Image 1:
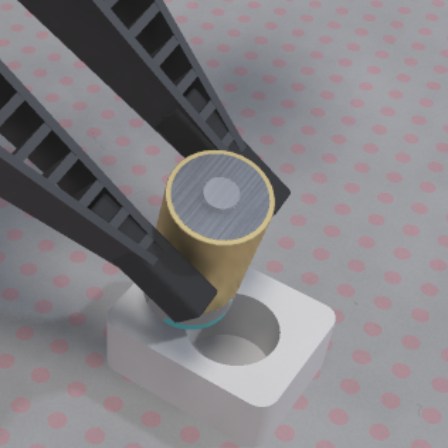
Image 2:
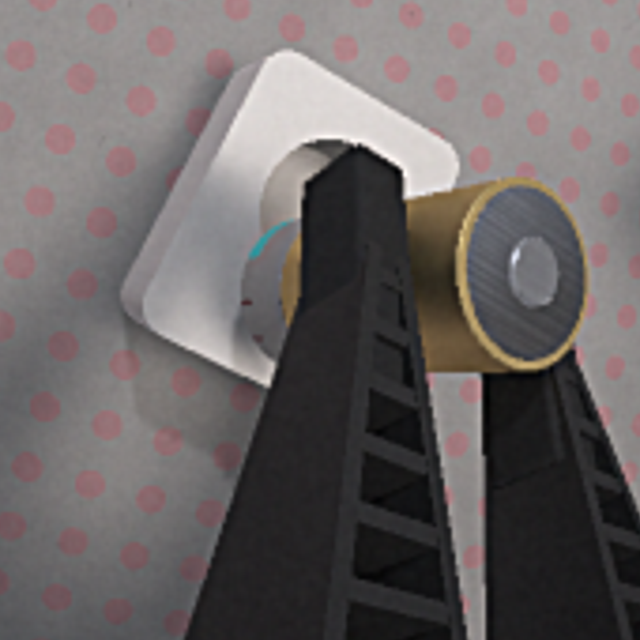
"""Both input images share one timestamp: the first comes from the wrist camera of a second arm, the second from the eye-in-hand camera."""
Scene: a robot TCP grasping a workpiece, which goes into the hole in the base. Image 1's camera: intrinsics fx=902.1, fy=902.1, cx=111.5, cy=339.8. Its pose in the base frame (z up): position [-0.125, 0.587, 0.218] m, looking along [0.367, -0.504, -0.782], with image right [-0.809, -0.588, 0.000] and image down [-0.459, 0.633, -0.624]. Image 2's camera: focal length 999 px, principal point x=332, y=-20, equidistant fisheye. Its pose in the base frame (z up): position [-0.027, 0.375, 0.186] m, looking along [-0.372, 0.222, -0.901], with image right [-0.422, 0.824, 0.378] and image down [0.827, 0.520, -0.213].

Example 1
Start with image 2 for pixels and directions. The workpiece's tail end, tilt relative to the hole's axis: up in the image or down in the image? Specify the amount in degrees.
Up, 8°

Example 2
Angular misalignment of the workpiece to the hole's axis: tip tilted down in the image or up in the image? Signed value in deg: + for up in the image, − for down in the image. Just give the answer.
-8

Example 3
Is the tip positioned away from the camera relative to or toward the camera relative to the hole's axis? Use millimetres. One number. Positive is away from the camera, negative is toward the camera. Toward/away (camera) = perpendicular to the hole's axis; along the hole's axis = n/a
-6

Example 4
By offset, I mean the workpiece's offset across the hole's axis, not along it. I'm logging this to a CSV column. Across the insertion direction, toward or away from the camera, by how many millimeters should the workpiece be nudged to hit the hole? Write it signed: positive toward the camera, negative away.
-6

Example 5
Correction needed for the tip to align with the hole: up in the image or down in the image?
Up

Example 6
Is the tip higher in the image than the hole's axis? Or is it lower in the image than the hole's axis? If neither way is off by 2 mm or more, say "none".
Lower

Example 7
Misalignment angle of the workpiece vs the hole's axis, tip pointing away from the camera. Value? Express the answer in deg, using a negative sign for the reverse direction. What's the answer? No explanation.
-15

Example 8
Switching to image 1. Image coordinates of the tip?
x=188, y=288

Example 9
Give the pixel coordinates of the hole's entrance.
x=232, y=328

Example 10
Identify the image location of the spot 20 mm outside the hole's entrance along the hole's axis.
x=240, y=280

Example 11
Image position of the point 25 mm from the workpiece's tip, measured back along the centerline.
x=202, y=246

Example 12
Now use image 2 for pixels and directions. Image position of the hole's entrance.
x=331, y=213

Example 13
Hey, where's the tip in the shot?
x=304, y=295

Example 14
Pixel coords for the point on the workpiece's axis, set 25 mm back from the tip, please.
x=403, y=286

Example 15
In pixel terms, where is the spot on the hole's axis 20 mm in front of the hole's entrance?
x=378, y=213

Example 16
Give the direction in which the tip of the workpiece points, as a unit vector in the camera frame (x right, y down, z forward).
[-0.61, 0.29, 0.74]

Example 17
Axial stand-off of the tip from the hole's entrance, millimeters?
6 mm

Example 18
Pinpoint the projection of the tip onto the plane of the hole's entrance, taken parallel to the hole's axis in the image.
x=291, y=292

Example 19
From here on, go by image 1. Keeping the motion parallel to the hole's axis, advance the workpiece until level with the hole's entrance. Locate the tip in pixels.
x=186, y=303

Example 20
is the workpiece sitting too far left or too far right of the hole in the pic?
too far left

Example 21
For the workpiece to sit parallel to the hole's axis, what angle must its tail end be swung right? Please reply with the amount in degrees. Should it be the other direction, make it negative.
-7

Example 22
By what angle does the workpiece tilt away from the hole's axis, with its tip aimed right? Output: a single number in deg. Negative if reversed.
-7
